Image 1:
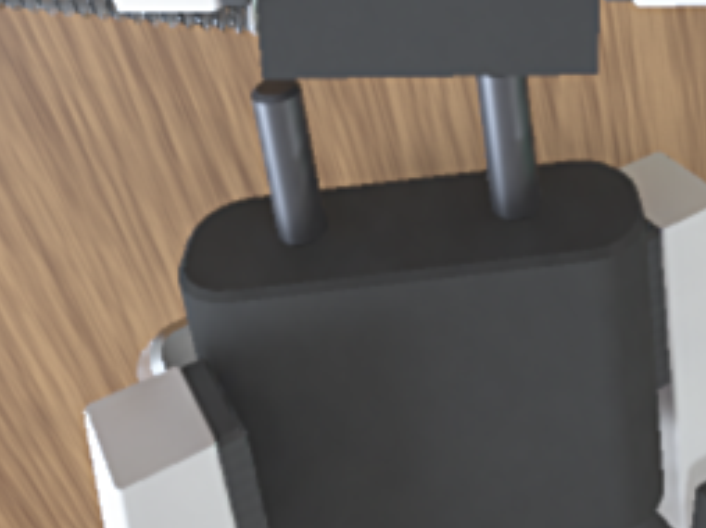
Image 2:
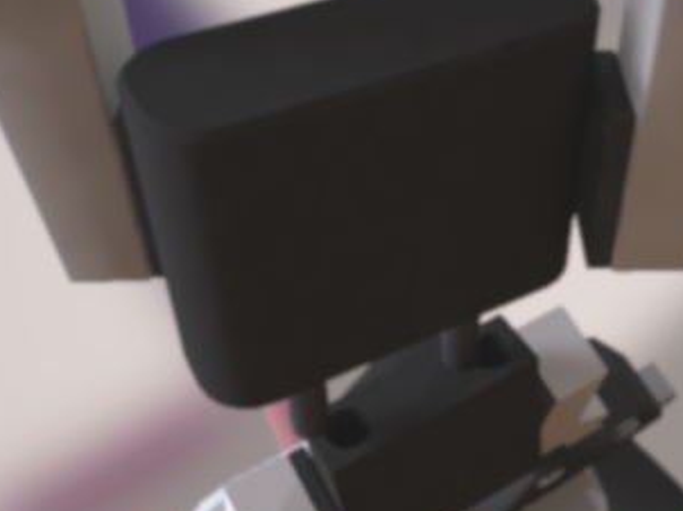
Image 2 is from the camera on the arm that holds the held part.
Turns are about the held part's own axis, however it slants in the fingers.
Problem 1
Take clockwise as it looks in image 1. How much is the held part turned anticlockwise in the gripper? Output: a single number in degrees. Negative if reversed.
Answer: -27.8
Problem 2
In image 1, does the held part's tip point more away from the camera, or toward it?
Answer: toward
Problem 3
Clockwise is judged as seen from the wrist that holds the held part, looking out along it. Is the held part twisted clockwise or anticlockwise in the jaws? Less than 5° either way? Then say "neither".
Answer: anticlockwise
